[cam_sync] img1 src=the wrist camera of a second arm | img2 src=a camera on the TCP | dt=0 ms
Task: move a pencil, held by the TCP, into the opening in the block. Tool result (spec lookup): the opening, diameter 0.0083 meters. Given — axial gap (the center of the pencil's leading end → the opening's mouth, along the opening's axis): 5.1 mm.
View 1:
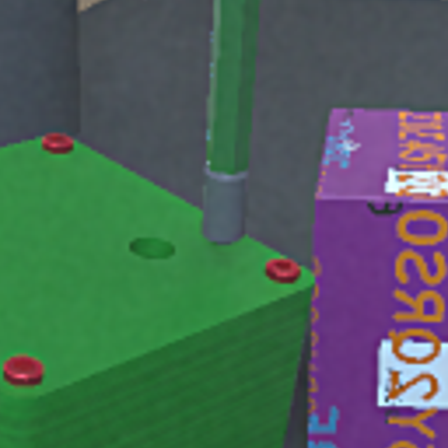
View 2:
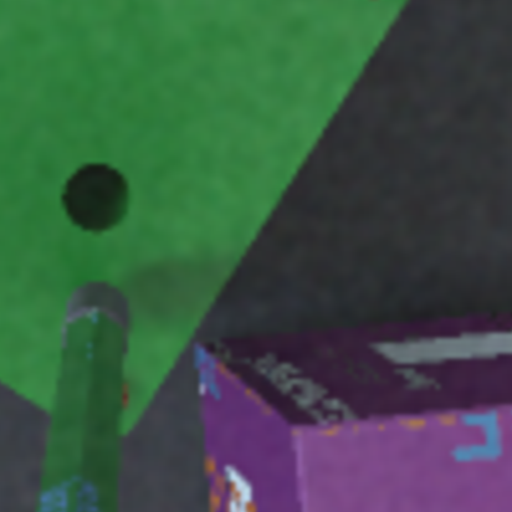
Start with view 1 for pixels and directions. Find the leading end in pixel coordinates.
[222, 237]

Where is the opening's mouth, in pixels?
[152, 248]

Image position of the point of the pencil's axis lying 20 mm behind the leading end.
[229, 133]

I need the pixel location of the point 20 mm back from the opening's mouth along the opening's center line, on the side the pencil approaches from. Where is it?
[166, 144]

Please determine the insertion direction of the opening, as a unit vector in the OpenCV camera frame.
[-0.14, 0.88, 0.45]

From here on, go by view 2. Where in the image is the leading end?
[98, 311]

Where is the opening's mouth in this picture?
[96, 197]

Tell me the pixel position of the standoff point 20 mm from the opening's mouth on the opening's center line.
[106, 245]

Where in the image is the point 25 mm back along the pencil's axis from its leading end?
[92, 370]

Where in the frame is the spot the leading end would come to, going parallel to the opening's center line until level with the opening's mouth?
[95, 298]

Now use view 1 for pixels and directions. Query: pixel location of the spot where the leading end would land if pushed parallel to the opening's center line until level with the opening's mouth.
[218, 262]

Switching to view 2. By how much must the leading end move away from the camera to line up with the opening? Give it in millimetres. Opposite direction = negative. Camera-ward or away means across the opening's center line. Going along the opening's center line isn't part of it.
-12

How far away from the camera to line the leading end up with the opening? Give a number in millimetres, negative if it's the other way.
-12

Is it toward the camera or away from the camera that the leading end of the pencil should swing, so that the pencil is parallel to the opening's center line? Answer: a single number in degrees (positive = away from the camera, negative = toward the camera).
-5

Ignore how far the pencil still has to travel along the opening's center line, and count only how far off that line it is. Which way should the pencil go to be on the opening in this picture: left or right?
right

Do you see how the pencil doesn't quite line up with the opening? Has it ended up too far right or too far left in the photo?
It's ended up too far left.
